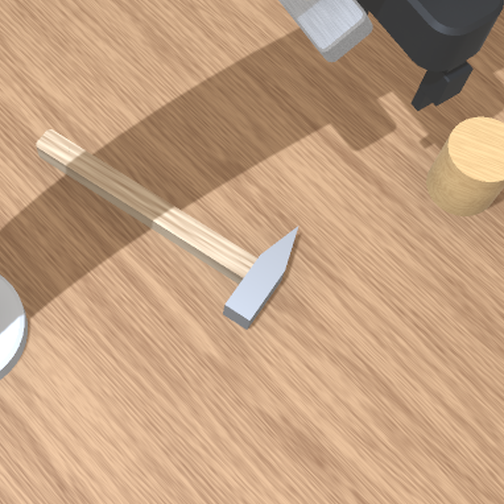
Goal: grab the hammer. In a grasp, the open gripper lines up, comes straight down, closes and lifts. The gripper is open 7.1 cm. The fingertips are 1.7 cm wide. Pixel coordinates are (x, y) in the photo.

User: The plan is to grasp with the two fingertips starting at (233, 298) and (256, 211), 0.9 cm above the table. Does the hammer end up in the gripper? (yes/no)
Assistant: no
